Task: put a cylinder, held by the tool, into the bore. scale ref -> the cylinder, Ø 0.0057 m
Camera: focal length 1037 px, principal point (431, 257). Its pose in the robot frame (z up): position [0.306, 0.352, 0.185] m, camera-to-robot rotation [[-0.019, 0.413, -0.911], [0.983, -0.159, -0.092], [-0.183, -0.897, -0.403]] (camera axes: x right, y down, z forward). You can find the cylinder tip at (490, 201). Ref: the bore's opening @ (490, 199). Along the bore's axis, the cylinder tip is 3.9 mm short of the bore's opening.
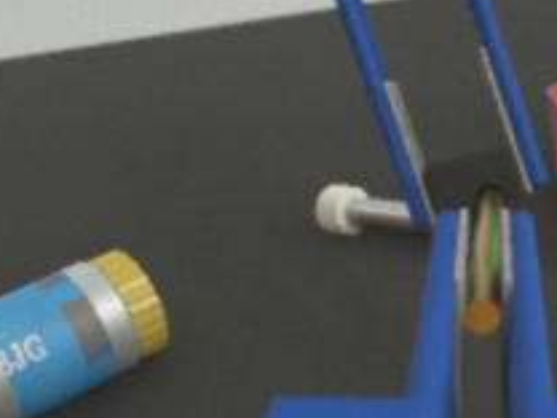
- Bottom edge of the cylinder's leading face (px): (490, 214)
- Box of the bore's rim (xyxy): [475, 184, 505, 214]
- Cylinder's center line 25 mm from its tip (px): (487, 240)
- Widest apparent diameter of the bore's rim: 30 px
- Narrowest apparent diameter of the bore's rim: 30 px
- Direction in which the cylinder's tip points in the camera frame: [0.08, -0.34, 0.94]
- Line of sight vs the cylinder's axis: 17°
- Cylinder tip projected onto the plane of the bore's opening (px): (490, 200)
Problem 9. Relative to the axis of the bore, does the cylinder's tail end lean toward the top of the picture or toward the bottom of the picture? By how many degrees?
Down, 13°
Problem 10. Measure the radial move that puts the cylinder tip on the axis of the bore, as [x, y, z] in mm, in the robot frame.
[0.0, 0.1, 0.1]
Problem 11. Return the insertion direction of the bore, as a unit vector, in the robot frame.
[-0.95, -0.01, -0.31]
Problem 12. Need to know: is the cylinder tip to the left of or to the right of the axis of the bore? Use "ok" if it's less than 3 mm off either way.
ok
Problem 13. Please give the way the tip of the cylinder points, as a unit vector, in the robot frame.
[-1.00, 0.04, -0.09]
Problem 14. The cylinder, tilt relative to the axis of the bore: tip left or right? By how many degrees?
Right, 1°
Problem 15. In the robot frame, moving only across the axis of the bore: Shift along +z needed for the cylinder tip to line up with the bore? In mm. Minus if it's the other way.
0
